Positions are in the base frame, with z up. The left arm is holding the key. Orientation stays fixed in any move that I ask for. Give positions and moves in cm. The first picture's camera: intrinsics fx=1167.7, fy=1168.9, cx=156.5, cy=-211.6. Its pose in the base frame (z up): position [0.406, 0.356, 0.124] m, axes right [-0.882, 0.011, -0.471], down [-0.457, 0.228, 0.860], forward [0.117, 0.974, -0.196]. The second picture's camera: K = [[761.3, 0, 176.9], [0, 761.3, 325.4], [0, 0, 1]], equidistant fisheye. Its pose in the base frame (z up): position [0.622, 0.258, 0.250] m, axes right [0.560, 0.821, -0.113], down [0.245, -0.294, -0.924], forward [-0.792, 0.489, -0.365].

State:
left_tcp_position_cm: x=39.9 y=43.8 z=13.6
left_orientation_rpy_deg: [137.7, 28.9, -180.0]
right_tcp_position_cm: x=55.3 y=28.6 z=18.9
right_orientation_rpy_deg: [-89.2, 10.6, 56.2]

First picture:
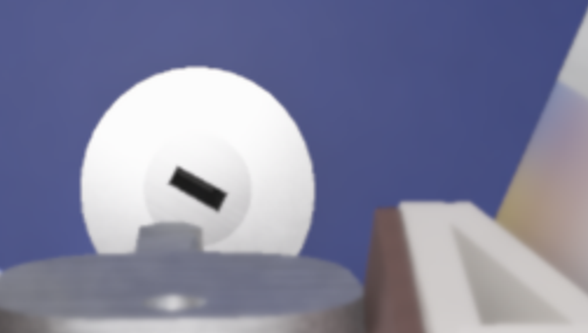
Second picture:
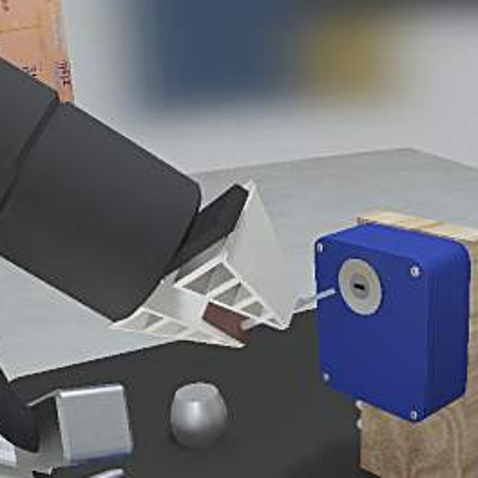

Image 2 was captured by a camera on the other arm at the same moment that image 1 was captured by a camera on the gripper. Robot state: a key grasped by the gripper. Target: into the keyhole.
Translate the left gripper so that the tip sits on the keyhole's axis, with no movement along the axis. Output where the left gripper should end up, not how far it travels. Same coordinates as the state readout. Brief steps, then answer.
Now at x=39.9 y=43.8 z=13.6
Move by x=-0.1 y=0.0 z=-0.3
x: 39.9 - 0.1 = 39.8
y: 43.8 + 0.0 = 43.8
z: 13.6 - 0.3 = 13.3
So: x=39.8 y=43.8 z=13.3
